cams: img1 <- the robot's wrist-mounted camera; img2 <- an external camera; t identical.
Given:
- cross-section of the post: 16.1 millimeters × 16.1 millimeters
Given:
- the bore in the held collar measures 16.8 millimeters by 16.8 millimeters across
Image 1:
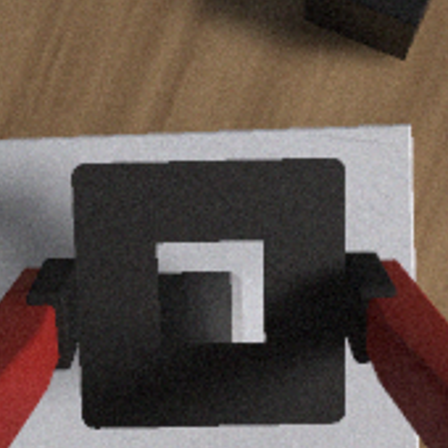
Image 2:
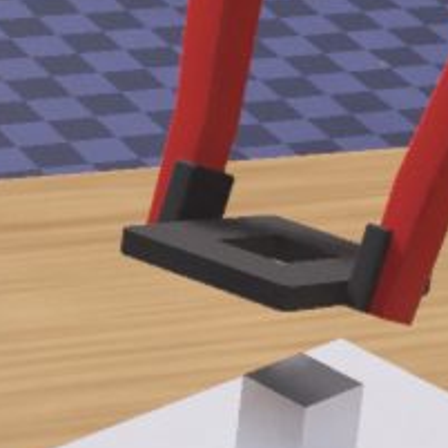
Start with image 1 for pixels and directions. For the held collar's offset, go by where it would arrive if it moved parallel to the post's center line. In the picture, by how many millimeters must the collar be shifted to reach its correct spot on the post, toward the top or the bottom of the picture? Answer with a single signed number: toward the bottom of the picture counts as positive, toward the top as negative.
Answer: +3.7 mm
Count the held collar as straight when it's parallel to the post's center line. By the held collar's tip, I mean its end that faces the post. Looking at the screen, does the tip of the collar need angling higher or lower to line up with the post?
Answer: Lower
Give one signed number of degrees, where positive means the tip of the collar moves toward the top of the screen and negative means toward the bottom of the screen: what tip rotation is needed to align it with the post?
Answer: -10.6
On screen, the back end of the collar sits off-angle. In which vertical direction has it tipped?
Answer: Down
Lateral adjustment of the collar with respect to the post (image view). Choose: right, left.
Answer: Left
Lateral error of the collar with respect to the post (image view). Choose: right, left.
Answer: Right
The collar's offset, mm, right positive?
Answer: 6.5 mm
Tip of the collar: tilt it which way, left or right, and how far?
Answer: 6.5° to the right
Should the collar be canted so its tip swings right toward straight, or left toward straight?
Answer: Right
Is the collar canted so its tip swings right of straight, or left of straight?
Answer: Left
